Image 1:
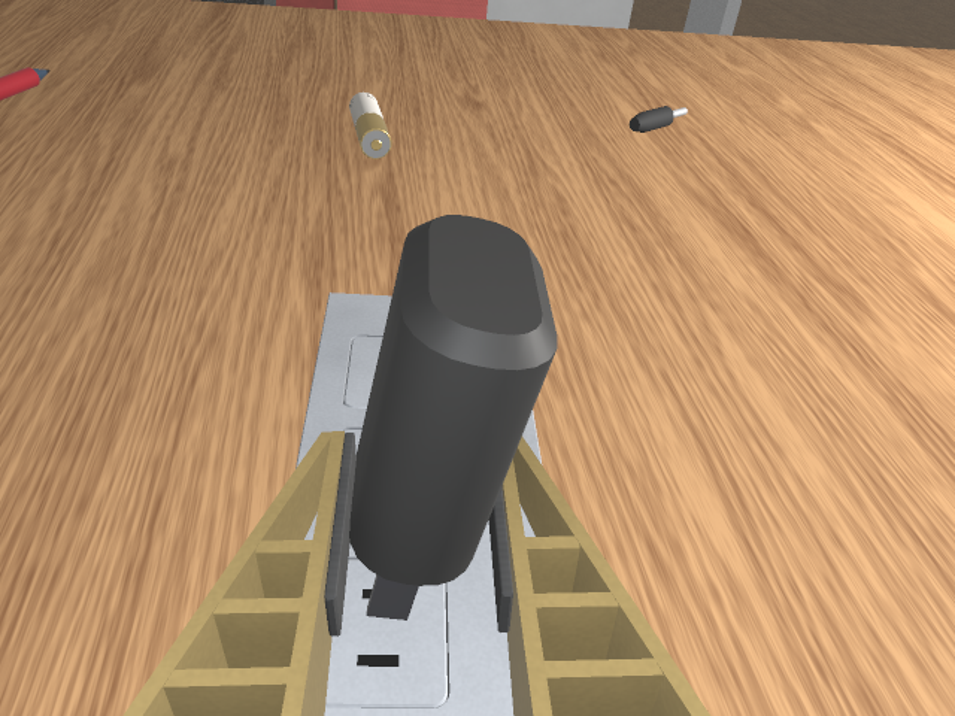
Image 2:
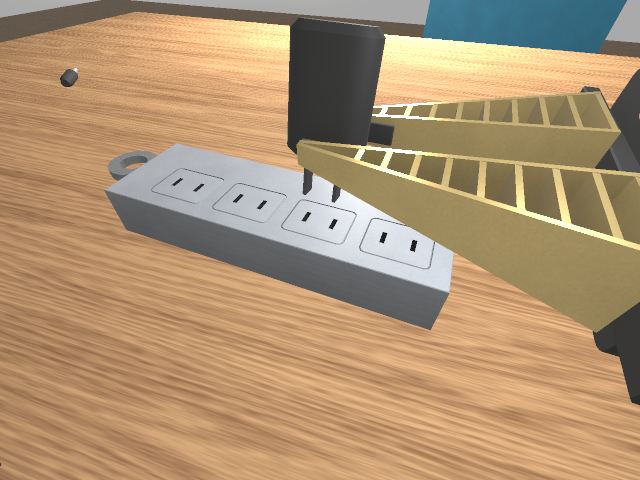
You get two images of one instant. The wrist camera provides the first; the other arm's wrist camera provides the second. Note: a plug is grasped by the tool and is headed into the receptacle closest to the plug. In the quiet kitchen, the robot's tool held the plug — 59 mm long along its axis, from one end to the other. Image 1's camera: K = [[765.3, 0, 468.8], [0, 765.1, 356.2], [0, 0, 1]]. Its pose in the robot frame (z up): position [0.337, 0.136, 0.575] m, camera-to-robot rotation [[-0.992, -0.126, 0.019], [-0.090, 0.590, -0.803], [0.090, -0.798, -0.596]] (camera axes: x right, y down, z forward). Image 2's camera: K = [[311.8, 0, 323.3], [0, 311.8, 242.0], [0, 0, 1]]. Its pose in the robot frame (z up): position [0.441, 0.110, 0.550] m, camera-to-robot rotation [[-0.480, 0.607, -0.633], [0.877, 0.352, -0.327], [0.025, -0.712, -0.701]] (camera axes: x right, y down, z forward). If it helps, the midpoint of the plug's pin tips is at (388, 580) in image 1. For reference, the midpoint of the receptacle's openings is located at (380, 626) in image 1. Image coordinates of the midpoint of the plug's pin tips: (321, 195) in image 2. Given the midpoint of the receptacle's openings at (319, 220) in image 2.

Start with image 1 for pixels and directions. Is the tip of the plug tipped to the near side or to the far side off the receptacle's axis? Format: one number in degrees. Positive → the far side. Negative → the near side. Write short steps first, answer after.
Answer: If it were straight, the plug would be seen about 37° from end-on
It's seen about 37° from end-on
Its rear end leans 37 - 37 = 0°
=> 0
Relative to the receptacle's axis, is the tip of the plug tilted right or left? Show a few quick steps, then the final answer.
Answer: Tip at (388, 580)
50 mm back along its center line: (463, 332)
If it were straight, that would be at (399, 321)
The difference has a component of 64.0 px right
At about 8.28 px/mm, that's 64.0 / 8.28 = 7.7 mm
Its rear end leans asin(7.7 / 50) = 9° that way, so its tip points left
=> left
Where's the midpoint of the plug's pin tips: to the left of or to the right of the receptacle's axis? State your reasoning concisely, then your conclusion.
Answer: Tip at (388, 580), receptacle at (380, 626)
Gap along the axis ≈ 12.6 mm
Pushed straight in, it lands at (386, 626)
Its miss has a component of 6.2 px right
Scale that way ≈ 5.94 px/mm
Offset = 6.2 / 5.94 = 1.0 mm
=> right
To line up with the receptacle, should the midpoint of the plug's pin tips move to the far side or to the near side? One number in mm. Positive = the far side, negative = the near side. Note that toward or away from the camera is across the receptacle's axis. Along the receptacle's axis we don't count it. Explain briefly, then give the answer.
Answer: Image 1: tip at (388, 580), receptacle at (380, 626)
Image 2: tip at (321, 195), receptacle at (319, 220)
Let g be the gap along the axis, d the offset away from image 1's camera, and s the offset to the right in image 1
s ≈ 1.1 mm
In image 1 it looks 6.9 mm out along the axis: 0.55 g + 0.83 d - 0.01 s = 6.9
In image 2 it looks 0.4 mm across the axis (right is positive): -0.94 d + 0.34 s = 0.4
Solving: g = 12.6 mm, d = 0.0 mm
=> 0.0
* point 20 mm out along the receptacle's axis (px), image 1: (382, 549)
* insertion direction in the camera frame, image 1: [-0.09, 0.80, 0.60]
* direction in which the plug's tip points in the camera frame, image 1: [-0.24, 0.77, 0.59]
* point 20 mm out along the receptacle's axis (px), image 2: (320, 181)
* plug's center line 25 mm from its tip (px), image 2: (327, 135)
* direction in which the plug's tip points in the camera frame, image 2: [-0.09, 0.80, 0.59]
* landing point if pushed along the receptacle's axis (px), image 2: (320, 218)
